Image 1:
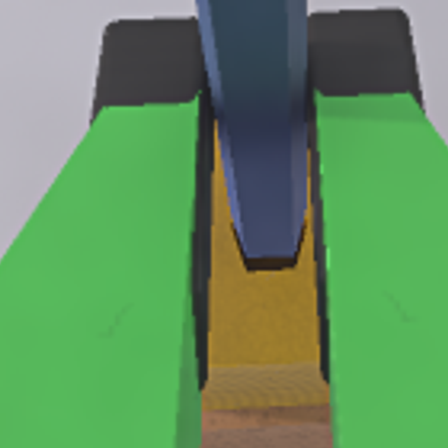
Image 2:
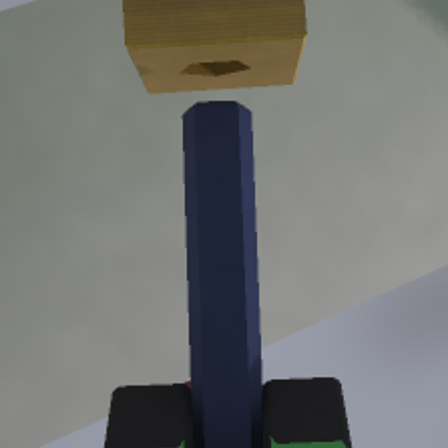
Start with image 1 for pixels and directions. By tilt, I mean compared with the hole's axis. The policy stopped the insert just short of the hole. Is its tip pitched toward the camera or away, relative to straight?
Its tip is pitched away from the camera.
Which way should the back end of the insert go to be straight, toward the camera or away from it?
Away from the camera, by 2°.
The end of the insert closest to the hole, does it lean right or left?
It leans left.
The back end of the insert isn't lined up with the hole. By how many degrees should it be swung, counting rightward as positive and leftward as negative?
-2°
